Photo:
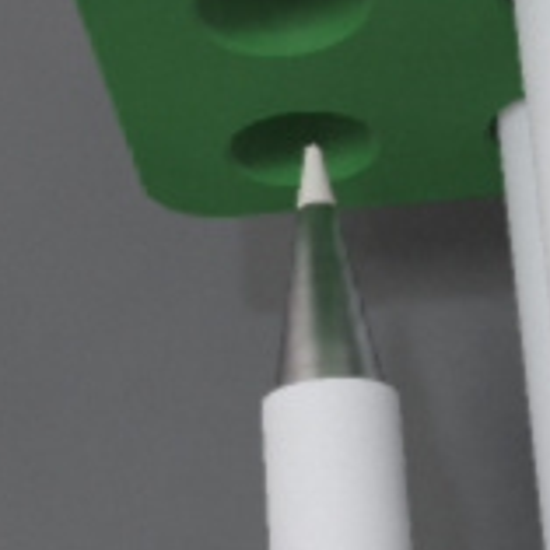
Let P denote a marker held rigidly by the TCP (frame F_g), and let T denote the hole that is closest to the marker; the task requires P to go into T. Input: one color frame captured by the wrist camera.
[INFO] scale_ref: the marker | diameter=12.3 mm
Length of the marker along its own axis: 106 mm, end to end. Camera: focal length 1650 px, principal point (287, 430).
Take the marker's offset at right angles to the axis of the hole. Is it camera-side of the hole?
Yes.
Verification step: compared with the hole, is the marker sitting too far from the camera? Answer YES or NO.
NO
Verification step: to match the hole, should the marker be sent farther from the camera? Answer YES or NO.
YES
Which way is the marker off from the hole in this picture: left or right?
right
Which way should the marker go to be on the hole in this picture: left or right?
left
